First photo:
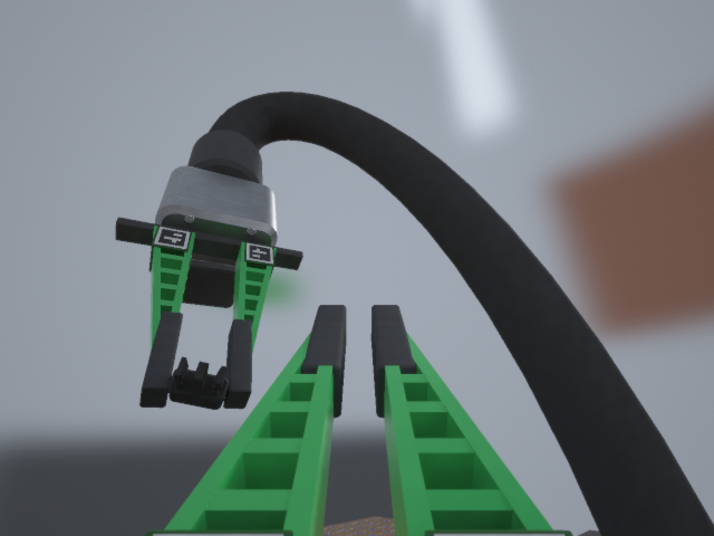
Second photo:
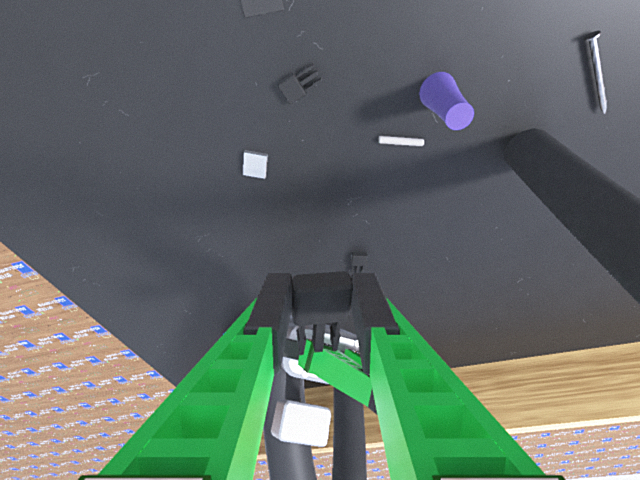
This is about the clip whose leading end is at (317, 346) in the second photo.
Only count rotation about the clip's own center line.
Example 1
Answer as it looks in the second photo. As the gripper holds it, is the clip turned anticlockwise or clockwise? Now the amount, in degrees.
11° anticlockwise
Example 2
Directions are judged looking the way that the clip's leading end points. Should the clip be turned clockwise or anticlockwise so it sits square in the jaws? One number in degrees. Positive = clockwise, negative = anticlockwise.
11
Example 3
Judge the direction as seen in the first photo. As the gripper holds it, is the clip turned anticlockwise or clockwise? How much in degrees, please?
11° clockwise
